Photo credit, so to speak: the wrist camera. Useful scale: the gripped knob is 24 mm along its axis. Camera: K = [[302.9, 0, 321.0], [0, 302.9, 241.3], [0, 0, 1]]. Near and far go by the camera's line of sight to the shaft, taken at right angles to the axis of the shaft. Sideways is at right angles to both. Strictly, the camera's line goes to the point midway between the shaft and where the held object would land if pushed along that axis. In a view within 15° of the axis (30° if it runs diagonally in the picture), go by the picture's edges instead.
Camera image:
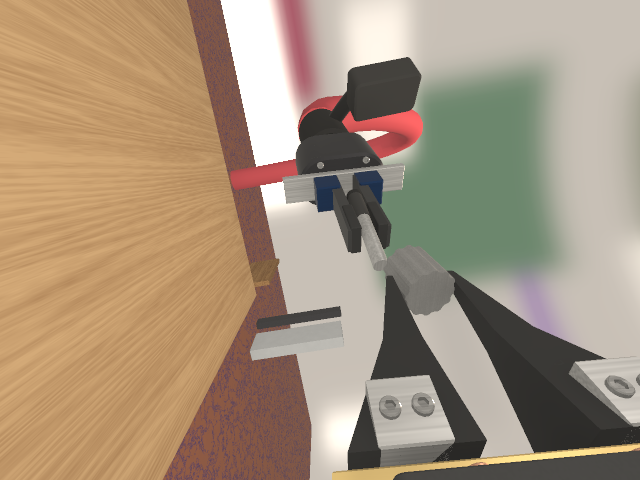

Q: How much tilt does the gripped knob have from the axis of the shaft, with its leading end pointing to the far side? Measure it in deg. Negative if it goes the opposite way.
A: 13
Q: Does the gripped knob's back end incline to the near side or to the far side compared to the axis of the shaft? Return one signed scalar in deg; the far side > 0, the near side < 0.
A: -13
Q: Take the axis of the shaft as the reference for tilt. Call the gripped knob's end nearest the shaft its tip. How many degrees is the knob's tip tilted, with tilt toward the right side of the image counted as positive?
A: -11°
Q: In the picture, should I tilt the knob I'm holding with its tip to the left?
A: No
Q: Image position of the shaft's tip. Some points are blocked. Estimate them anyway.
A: (381, 265)
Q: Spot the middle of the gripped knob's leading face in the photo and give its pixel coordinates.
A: (405, 266)
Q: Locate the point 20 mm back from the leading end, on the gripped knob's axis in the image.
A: (426, 289)
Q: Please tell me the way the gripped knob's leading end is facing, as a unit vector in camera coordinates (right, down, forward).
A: [-0.22, -0.45, 0.87]
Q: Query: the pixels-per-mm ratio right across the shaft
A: 2.0
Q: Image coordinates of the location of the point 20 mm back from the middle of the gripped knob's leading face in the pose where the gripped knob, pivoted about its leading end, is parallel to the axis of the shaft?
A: (420, 298)
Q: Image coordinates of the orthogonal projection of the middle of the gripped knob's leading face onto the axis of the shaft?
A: (383, 271)
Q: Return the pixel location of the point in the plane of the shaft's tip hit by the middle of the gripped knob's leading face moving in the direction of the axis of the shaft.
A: (403, 260)
